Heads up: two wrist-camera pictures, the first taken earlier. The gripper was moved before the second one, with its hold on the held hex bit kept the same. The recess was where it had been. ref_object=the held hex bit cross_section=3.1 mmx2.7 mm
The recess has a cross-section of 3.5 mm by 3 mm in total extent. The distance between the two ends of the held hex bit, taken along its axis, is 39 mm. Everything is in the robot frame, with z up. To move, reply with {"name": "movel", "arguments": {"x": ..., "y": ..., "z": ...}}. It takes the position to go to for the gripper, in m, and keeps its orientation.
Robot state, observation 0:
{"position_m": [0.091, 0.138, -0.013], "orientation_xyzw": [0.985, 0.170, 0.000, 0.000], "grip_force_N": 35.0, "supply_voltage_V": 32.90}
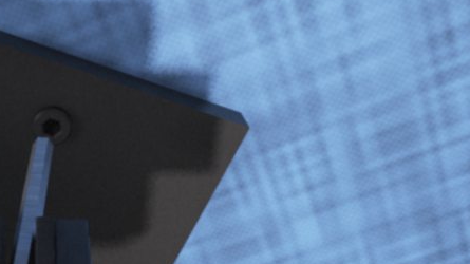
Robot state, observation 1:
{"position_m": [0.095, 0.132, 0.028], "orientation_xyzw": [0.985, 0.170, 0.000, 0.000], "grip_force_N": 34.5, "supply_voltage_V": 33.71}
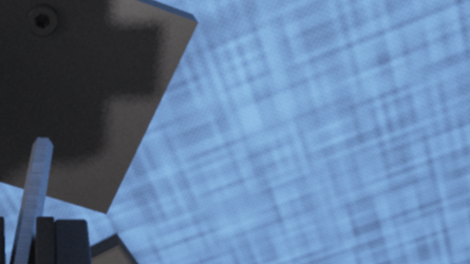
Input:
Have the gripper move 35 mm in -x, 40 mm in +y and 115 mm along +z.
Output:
{"name": "movel", "arguments": {"x": 0.060, "y": 0.172, "z": 0.143}}
